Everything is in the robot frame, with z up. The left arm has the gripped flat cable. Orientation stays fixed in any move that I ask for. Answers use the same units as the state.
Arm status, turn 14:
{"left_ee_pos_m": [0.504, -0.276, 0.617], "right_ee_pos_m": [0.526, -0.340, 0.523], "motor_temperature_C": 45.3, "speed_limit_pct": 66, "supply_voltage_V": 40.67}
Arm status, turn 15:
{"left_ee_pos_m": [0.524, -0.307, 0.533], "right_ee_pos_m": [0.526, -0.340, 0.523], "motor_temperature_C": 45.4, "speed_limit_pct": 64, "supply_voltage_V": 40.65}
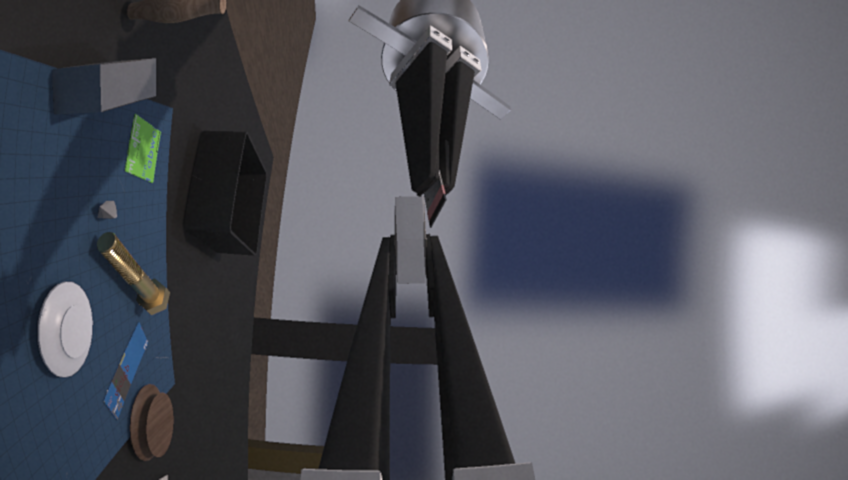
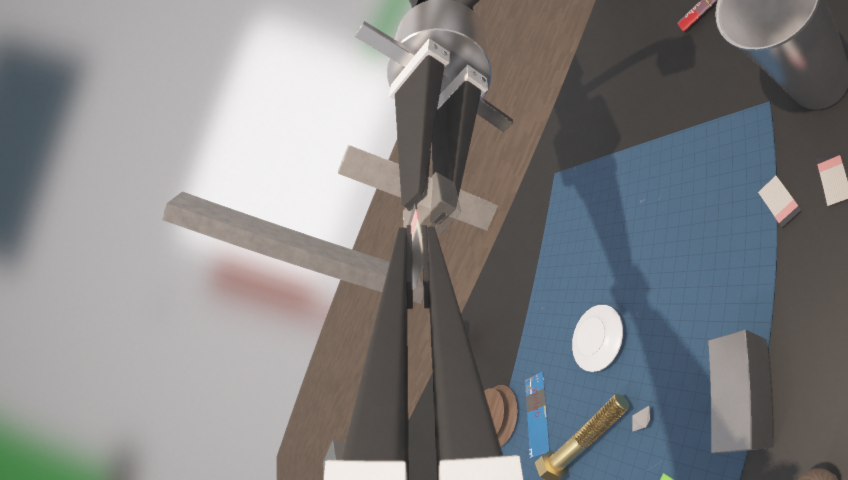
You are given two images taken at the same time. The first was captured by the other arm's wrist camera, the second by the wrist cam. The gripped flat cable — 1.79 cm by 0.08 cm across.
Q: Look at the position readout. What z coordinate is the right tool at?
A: 0.523
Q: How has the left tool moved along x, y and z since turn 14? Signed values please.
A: [0.020, -0.031, -0.084]
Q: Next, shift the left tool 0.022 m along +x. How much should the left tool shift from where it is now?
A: [0.022, 0.000, 0.000]
